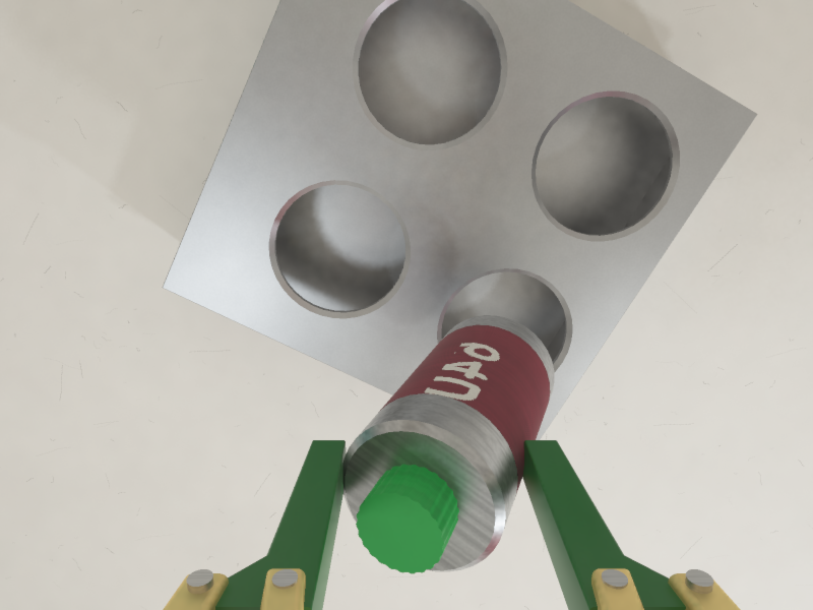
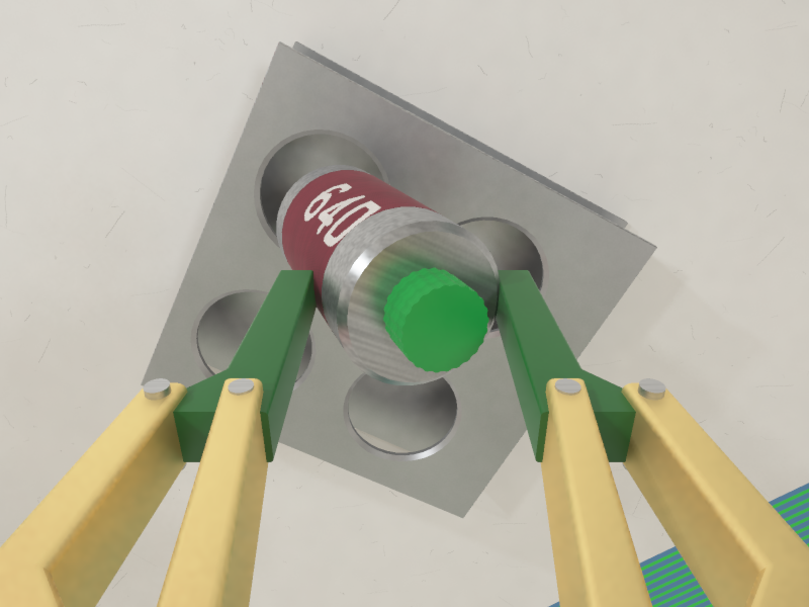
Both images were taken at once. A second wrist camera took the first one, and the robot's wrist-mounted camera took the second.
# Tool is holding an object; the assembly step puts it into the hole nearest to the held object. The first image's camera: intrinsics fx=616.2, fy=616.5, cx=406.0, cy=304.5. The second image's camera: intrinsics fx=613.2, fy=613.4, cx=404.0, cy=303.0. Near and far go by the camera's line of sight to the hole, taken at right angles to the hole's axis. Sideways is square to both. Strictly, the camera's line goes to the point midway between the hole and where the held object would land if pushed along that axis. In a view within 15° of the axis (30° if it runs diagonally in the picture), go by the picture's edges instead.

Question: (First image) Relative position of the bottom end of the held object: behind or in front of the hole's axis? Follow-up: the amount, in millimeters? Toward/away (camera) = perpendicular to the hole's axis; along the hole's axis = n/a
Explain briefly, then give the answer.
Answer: The first image: leading end at (494, 369), hole at (504, 334)
The second image: leading end at (336, 225), hole at (323, 200)
Let g be the gap along the axis, d the offset away from the first image's camera, and s the offset to the right in the first image
s ≈ -8.5 mm
In the first image it looks 10.7 mm out along the axis: 0.39 g + 0.92 d + 0.04 s = 10.7
In the second image it looks 5.6 mm out along the axis: 0.27 g - 0.61 d + 0.74 s = 5.6
Solving: g = 36.3 mm, d = -3.4 mm
Final answer: in front, 3.4 mm

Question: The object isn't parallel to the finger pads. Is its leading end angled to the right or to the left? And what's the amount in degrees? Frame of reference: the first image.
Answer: right, 21°

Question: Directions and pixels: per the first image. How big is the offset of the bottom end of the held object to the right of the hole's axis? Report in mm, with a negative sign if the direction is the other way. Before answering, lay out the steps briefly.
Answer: Leading end at (494, 369), hole at (504, 334)
Gap along the axis ≈ 36.2 mm
Pushed straight in, it lands at (482, 334)
Its miss has a component of 20.4 px to the left
Scale that way ≈ 2.4 px/mm
Offset = 20.4 / 2.4 = 8.5 mm
Final answer: -8.5
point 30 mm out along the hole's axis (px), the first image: (516, 363)
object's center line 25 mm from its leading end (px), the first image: (476, 400)
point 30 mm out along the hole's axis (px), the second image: (313, 220)
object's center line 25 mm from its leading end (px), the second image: (356, 244)
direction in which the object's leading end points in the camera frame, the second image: [-0.36, -0.36, 0.86]
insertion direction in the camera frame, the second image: [0.00, -0.40, 0.92]
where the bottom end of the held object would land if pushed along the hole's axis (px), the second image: (345, 200)

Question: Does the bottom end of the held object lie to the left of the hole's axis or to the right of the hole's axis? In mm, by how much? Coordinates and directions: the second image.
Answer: right, 8.3 mm

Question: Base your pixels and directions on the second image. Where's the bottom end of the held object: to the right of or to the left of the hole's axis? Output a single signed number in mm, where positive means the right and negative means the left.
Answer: 8.3
